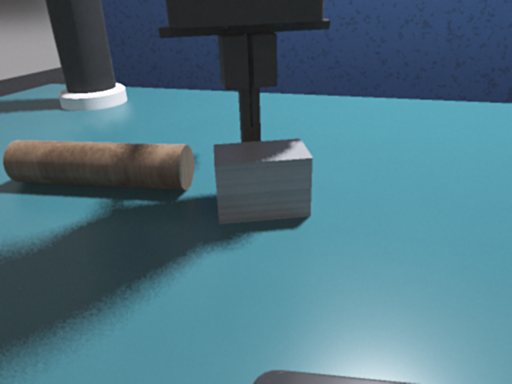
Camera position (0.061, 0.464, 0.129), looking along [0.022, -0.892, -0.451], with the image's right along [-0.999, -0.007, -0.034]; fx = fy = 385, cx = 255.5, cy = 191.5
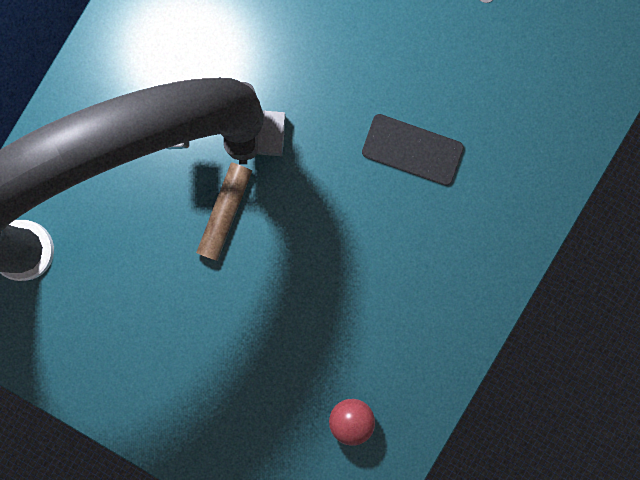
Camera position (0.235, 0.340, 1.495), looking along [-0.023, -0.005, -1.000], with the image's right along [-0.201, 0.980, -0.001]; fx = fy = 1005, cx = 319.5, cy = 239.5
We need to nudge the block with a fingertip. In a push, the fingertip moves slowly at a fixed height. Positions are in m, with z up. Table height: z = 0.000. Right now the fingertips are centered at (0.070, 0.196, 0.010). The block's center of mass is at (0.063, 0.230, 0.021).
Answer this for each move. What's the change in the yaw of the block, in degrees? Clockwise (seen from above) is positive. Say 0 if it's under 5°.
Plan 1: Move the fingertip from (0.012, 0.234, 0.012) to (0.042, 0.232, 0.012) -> 0
